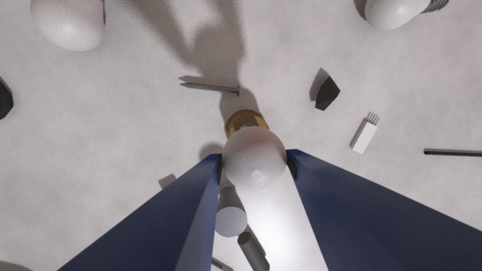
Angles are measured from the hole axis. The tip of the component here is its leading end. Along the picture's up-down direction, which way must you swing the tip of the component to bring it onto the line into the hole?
Downward
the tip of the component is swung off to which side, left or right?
right
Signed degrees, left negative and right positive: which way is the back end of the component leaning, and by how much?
-5.0°
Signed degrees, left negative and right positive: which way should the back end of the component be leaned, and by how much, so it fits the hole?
+5.0°
